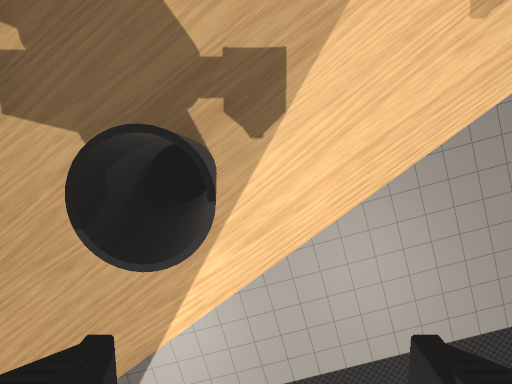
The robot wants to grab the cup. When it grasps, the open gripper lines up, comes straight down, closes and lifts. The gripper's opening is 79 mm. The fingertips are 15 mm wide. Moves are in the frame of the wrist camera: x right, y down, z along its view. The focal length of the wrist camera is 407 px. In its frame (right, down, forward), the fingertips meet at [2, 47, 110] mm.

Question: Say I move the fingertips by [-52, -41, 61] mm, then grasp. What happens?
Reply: It's held firmly, and lifts cleanly.

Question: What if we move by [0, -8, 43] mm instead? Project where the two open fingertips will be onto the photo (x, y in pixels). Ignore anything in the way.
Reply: [155, 294] and [365, 294]

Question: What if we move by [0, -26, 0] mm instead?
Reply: [116, 269] and [408, 268]
